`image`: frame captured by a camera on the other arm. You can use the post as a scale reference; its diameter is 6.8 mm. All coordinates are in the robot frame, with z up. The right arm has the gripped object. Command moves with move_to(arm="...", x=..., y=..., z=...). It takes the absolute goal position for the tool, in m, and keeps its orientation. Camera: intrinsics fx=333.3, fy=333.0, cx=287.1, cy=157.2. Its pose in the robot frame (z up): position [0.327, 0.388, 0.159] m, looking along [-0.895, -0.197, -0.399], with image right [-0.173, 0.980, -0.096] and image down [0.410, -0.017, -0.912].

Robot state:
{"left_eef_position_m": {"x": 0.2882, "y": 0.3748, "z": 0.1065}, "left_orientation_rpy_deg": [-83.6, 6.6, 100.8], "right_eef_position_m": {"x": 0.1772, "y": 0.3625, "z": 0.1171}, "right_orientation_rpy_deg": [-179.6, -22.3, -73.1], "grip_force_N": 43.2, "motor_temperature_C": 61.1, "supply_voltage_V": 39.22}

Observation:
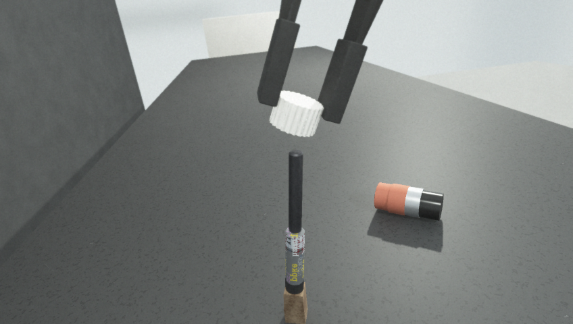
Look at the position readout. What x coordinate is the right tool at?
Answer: 0.1772

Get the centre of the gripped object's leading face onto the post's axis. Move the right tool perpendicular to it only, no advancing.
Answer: move_to(arm="right", x=0.1841, y=0.3655, z=0.1168)
